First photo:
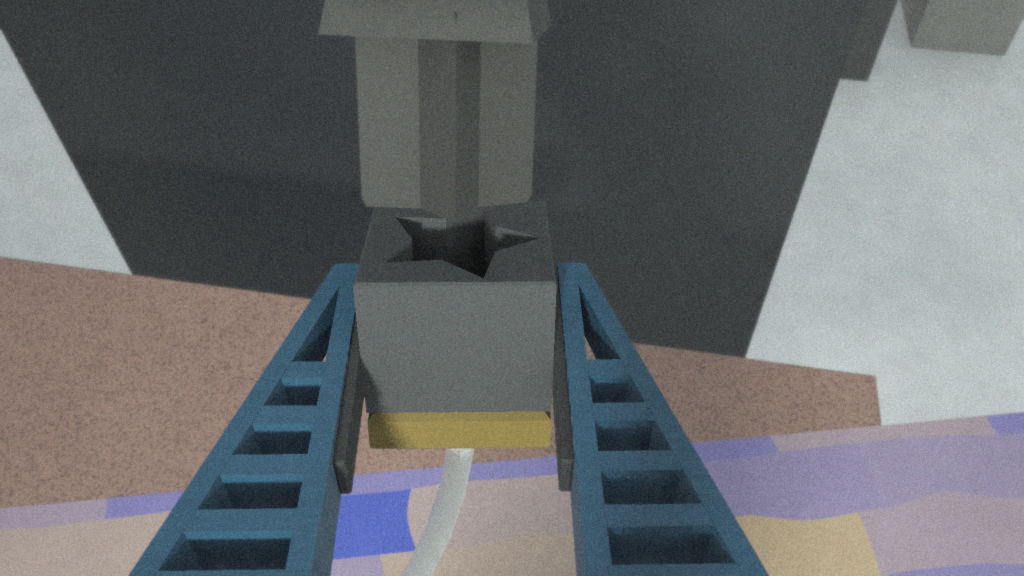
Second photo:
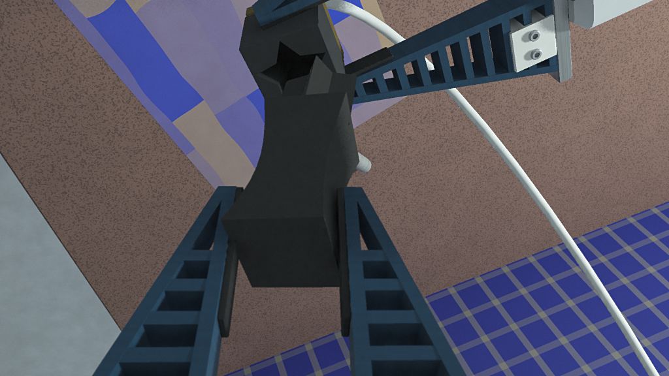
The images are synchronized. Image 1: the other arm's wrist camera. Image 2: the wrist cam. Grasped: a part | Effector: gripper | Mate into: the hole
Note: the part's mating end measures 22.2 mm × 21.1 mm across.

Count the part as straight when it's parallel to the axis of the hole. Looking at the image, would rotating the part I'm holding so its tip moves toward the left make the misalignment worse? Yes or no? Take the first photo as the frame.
Yes

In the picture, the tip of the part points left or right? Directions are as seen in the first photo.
left

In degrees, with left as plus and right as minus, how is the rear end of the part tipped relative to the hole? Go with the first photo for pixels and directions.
-2°

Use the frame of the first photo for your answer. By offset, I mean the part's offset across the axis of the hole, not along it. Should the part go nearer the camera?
No

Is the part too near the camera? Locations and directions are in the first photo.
Yes

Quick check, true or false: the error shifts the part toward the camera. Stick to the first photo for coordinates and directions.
True

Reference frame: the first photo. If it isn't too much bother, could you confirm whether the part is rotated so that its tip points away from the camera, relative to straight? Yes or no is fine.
No

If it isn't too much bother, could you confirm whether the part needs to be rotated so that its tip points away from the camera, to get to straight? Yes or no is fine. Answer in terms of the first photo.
Yes

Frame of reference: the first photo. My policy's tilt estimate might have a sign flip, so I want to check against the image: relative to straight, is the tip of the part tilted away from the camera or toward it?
The tip is tilted toward the camera.

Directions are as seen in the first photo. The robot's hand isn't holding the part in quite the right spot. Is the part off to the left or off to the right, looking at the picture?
It's off to the left.

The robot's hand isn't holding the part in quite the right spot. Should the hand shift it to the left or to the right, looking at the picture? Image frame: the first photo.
It should shift it to the right.

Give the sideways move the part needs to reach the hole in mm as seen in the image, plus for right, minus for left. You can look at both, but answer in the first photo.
+1.6 mm
